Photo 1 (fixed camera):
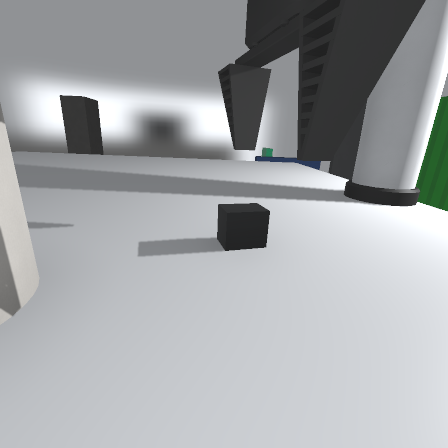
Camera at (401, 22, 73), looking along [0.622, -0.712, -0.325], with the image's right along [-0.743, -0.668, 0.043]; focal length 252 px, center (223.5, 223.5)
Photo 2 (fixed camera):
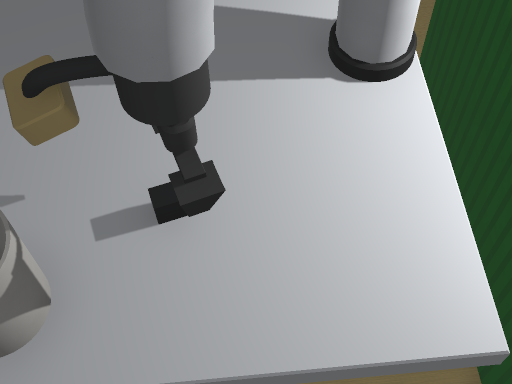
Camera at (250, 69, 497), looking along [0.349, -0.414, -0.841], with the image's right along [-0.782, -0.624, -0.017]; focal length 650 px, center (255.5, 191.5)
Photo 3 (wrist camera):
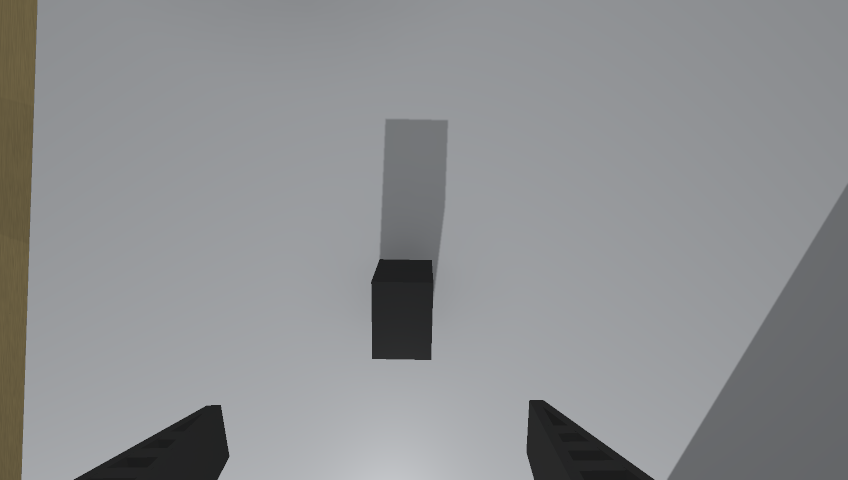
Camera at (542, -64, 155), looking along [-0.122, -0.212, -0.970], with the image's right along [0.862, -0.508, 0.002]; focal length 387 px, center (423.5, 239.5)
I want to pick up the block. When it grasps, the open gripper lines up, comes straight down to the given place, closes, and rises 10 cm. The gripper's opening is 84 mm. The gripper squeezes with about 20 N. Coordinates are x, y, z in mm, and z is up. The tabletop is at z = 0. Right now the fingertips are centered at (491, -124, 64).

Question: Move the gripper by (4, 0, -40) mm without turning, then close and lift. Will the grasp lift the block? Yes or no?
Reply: Yes
